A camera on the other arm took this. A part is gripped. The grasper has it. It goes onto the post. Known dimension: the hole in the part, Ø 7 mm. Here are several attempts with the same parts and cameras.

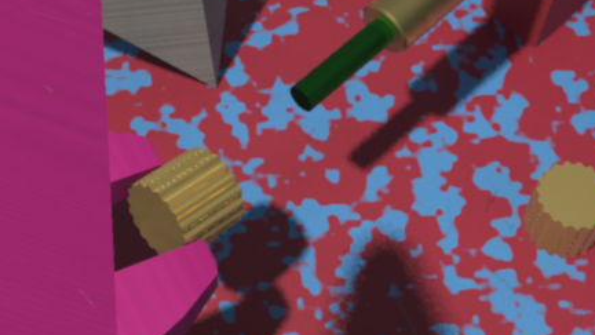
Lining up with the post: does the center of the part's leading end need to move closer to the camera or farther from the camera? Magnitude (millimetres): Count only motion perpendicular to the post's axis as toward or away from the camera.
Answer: 6.1 mm closer
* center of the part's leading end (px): (214,184)
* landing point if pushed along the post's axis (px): (298,114)

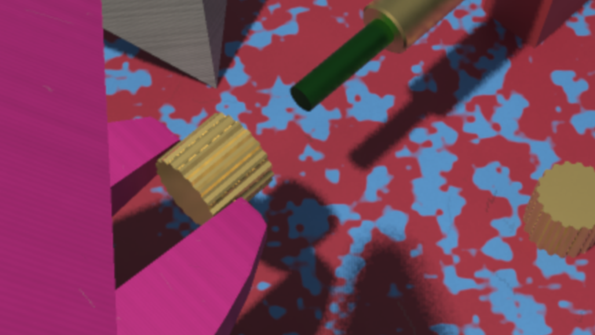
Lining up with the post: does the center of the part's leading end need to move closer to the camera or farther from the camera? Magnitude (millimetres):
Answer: 0.0 mm
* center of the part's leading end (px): (243,147)
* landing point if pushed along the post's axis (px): (300,99)
